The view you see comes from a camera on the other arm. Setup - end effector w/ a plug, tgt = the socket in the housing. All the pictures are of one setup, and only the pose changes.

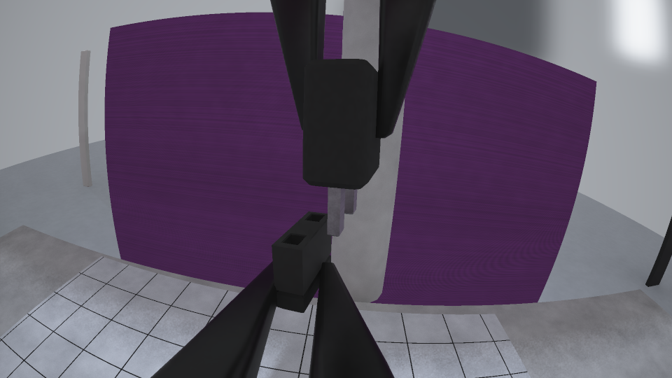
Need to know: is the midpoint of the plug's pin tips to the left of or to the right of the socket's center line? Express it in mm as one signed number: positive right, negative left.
13.7
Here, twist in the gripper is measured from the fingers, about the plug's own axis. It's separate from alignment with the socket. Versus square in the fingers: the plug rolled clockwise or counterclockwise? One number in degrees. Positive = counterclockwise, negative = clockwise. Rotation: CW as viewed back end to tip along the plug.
0.0
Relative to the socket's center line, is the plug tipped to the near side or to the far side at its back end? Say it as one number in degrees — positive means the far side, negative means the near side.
0.0
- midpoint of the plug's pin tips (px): (343, 221)
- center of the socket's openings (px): (305, 227)
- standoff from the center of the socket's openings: 2.7 mm

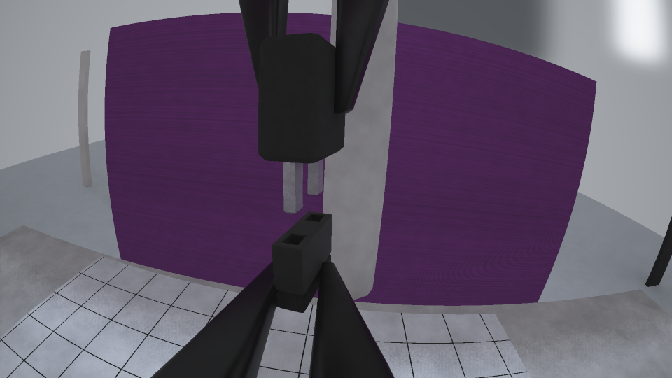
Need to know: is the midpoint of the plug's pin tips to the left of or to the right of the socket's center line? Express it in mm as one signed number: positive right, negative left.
0.0
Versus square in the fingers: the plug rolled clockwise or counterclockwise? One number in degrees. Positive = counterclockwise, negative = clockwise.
0.0
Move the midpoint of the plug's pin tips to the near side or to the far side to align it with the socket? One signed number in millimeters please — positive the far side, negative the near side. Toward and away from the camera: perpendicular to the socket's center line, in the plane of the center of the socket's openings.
0.0
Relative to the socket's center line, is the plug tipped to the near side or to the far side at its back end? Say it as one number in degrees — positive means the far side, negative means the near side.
0.0
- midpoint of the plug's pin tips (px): (305, 201)
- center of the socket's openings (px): (305, 227)
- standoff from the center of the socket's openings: 10.0 mm

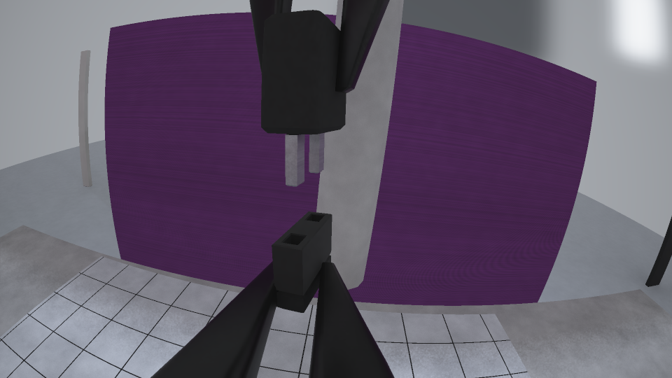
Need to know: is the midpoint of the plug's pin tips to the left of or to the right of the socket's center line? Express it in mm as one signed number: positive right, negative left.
0.4
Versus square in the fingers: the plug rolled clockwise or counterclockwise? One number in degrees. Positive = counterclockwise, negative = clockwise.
0.0
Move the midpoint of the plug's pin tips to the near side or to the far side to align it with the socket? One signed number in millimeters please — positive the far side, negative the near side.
-2.6
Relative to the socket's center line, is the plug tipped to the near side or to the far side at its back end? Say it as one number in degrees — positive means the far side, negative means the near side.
0.0
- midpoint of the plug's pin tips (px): (306, 177)
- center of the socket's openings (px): (305, 227)
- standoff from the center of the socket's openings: 18.0 mm

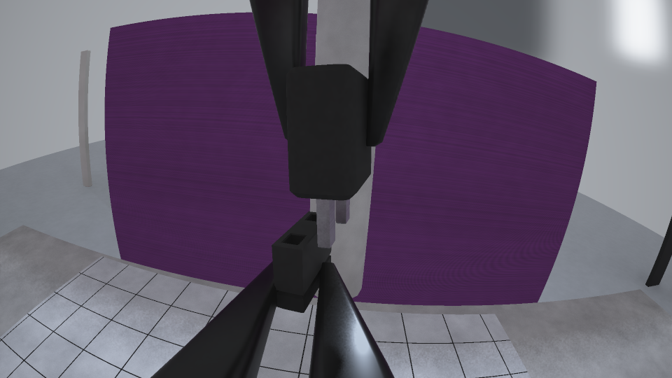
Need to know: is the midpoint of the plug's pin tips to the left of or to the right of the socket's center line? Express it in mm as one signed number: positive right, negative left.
10.8
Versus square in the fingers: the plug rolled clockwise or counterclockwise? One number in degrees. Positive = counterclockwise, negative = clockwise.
-5.9
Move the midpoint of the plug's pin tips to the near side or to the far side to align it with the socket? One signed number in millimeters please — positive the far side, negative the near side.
4.8
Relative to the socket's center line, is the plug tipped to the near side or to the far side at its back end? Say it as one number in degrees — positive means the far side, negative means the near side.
0.6
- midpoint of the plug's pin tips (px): (335, 232)
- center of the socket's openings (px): (305, 227)
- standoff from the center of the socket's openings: 0.2 mm

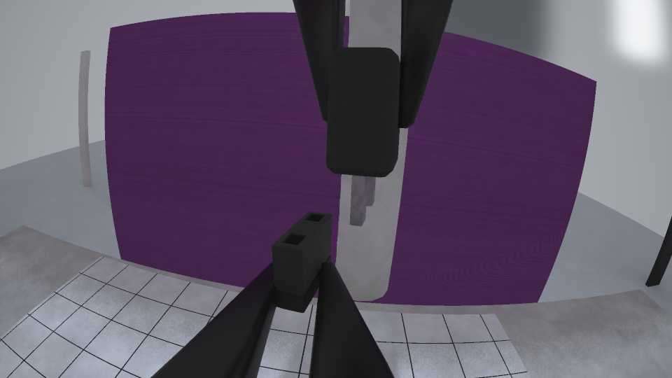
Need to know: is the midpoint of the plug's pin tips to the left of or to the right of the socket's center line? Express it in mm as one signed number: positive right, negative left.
20.7
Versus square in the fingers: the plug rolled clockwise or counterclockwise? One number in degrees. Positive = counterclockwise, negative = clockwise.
0.0
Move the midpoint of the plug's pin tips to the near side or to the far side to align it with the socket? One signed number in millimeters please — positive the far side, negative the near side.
0.4
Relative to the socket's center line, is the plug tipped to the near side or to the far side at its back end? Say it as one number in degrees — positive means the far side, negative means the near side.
0.8
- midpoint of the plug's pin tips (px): (363, 212)
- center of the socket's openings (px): (305, 227)
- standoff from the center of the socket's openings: 6.3 mm

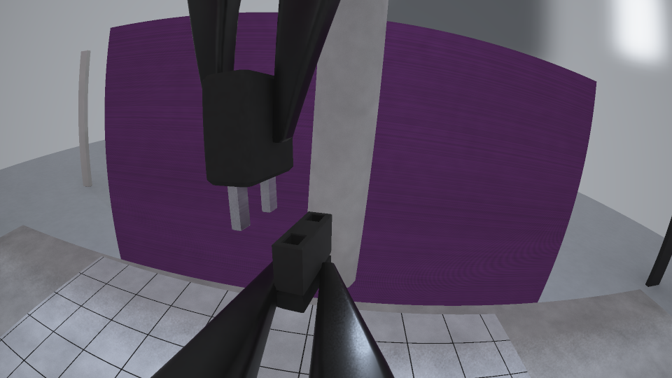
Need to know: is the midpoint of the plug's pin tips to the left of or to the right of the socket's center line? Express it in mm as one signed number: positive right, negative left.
-18.4
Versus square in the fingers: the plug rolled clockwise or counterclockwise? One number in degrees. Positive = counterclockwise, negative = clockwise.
-0.1
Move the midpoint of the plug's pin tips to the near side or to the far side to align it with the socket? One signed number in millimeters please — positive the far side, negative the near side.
-9.5
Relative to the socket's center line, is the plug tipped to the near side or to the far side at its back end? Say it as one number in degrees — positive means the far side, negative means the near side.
1.5
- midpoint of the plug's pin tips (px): (256, 218)
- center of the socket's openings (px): (305, 227)
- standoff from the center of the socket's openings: 0.3 mm

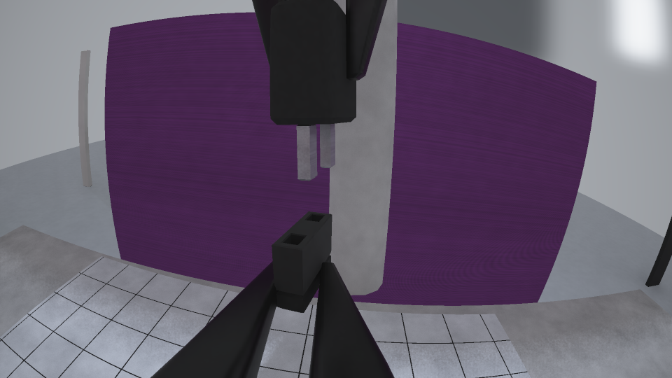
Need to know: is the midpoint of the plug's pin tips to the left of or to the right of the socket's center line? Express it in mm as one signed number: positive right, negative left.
4.6
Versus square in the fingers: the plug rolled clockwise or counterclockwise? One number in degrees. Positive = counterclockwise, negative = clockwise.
0.0
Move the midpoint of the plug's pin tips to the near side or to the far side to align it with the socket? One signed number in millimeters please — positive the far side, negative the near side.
2.1
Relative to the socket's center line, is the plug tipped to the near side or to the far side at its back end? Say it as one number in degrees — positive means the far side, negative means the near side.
0.8
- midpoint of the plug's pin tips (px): (318, 172)
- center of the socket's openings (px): (305, 227)
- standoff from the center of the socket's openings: 21.0 mm

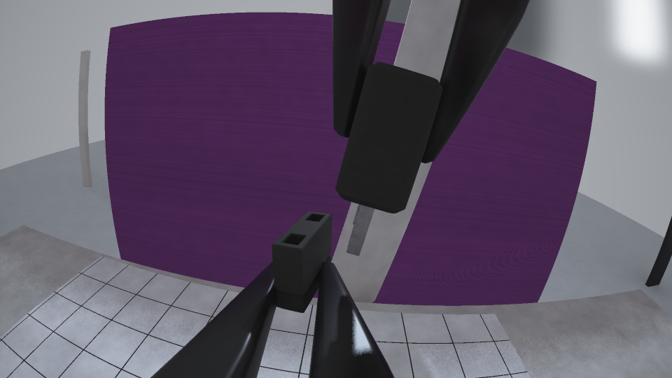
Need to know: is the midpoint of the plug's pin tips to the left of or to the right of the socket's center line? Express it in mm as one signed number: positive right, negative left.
17.8
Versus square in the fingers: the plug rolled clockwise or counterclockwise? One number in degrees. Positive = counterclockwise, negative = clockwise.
14.4
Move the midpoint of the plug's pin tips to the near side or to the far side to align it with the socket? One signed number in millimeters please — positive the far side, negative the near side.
8.4
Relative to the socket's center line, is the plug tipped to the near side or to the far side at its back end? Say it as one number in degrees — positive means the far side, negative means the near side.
-3.0
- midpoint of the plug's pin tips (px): (356, 235)
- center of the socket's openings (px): (305, 227)
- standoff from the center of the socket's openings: 0.7 mm
